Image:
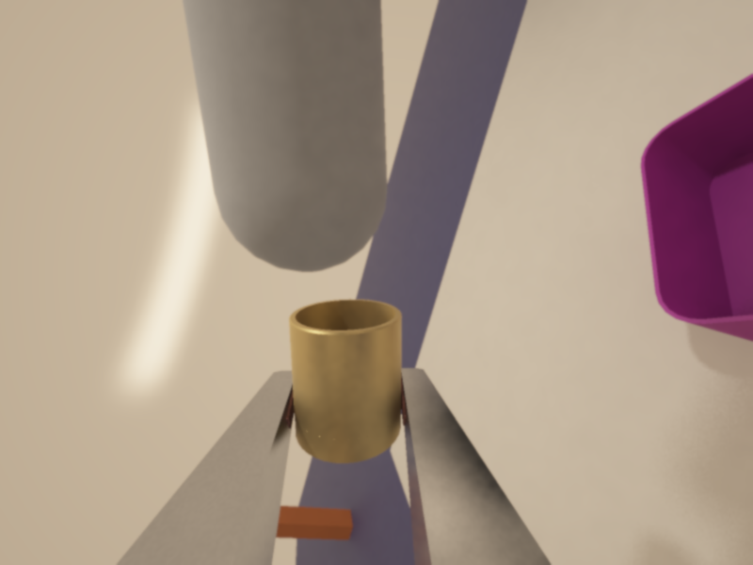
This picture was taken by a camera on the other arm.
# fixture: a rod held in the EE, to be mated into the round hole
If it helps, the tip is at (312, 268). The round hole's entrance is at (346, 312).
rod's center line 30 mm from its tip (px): (292, 50)
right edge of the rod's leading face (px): (328, 267)
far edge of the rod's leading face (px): (313, 265)
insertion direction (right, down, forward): [0.01, 0.98, 0.18]
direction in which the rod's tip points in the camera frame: [0.04, 0.97, 0.24]
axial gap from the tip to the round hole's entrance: 16.7 mm
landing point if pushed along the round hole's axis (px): (317, 367)

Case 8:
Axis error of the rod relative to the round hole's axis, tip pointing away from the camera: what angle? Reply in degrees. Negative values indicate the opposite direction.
3

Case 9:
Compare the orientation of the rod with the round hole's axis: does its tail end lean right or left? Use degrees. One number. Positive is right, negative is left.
-3

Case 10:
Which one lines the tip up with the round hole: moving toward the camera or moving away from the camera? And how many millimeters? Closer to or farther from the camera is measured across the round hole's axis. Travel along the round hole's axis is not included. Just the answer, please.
away, 29.6 mm

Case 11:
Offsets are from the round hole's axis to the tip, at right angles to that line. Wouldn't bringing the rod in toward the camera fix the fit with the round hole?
No
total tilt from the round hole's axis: 4°
